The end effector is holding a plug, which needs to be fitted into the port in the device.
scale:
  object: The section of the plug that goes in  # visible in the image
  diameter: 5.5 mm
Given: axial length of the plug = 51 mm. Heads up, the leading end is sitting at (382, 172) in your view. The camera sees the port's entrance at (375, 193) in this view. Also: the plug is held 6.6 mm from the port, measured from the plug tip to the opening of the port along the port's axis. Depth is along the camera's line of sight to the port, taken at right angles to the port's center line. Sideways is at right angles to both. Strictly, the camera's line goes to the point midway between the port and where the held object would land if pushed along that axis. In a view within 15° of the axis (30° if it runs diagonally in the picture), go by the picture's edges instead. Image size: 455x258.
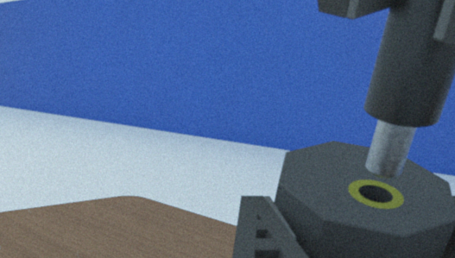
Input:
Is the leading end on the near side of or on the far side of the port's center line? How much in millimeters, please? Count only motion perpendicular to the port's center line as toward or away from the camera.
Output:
Near side, 4 mm
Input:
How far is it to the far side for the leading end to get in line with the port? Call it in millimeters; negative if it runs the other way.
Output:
4
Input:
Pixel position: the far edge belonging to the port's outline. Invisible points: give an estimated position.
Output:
(378, 186)
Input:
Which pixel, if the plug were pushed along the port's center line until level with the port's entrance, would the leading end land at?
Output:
(371, 204)
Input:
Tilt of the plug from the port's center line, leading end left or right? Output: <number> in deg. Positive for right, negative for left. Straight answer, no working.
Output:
1
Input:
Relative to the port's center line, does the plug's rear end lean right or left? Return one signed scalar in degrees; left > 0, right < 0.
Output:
1
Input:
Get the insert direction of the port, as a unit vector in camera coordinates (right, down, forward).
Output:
[0.00, 0.84, 0.54]
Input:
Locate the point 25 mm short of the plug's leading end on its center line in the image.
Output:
(428, 22)
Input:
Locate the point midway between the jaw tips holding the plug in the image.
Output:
(425, 17)
